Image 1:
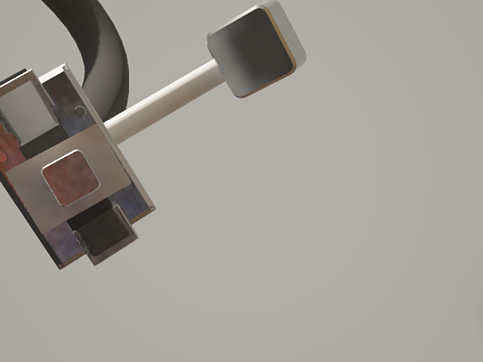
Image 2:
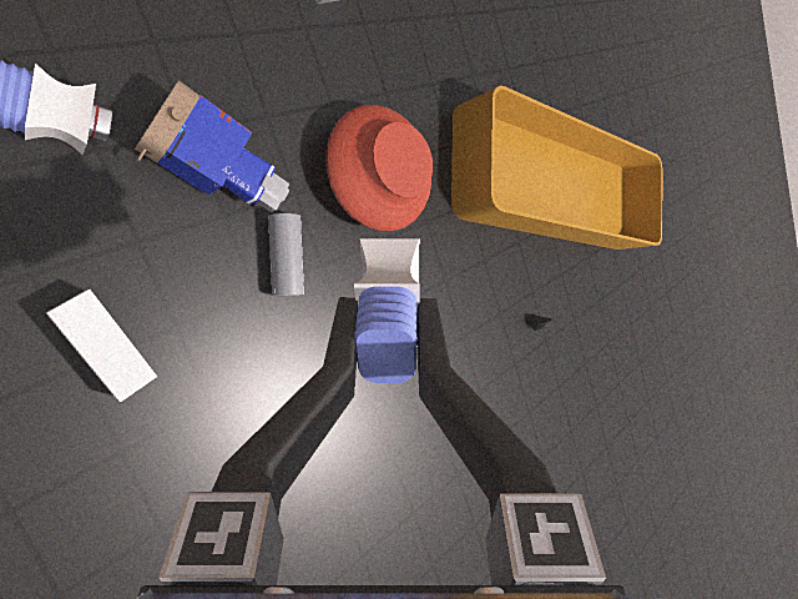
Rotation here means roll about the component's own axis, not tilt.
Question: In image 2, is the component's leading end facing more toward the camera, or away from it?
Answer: Away

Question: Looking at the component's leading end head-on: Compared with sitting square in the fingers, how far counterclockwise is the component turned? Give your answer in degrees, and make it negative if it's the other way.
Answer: -2

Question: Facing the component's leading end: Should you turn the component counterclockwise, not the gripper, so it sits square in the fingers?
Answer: Yes
